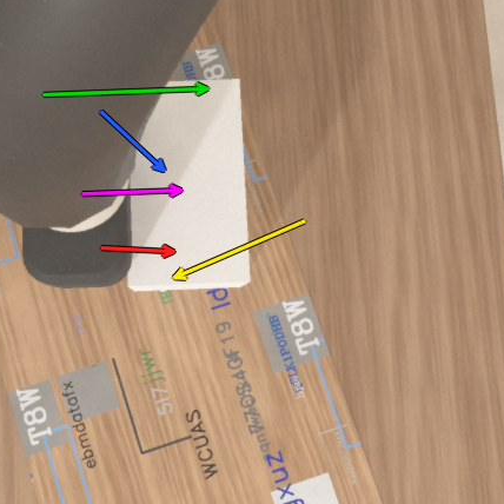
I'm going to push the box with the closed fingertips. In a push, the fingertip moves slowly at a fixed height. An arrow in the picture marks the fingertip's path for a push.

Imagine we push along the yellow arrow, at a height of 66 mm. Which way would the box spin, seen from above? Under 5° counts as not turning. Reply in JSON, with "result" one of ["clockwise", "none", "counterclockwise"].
{"result": "clockwise"}
